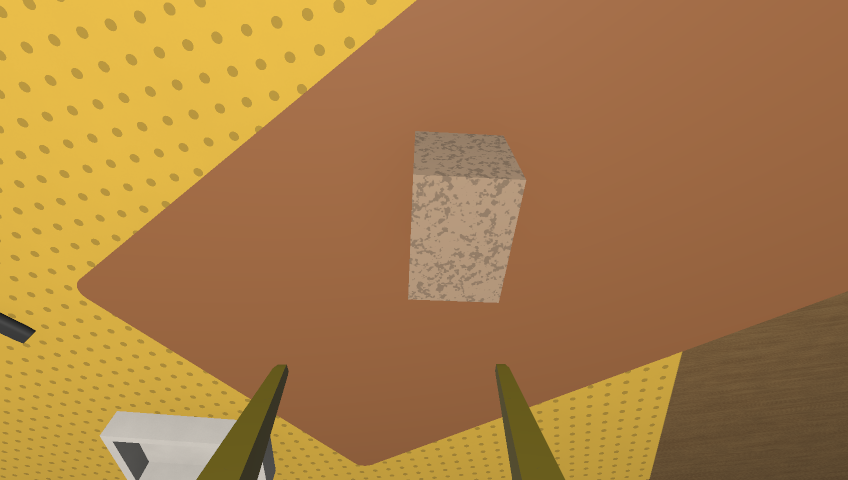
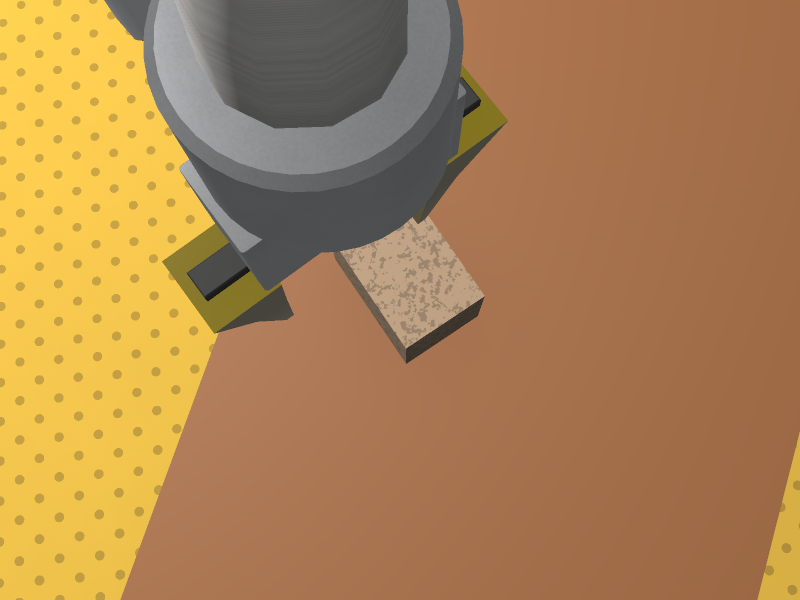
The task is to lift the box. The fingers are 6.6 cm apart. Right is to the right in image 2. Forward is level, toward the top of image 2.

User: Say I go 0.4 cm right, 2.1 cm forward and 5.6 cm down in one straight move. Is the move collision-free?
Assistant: Yes.
